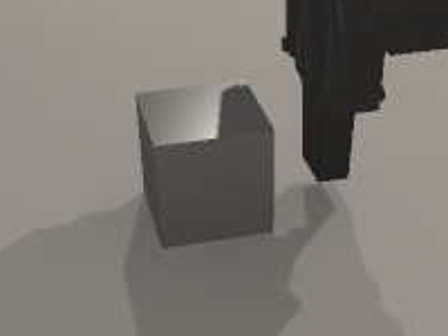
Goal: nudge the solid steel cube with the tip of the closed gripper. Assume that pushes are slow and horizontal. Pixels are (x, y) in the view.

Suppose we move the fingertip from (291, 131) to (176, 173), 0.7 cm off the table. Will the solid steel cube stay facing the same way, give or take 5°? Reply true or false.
false
